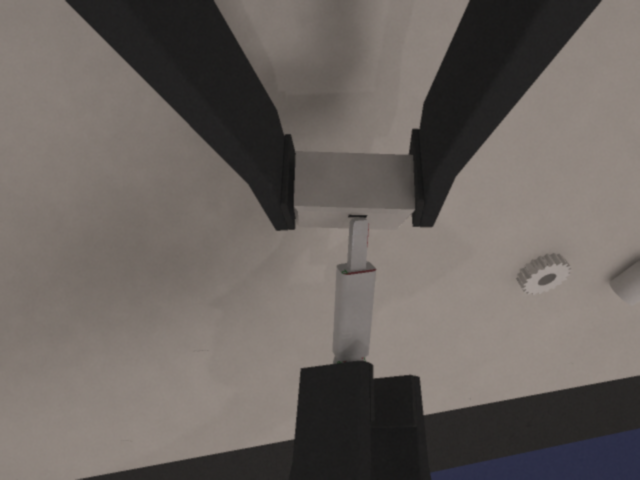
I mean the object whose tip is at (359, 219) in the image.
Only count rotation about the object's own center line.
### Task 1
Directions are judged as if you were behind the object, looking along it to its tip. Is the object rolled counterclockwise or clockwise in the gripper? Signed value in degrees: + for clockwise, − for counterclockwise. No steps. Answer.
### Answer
-17.8
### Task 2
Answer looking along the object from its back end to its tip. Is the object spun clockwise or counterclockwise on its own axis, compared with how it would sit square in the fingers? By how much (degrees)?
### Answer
counterclockwise, 17.8°
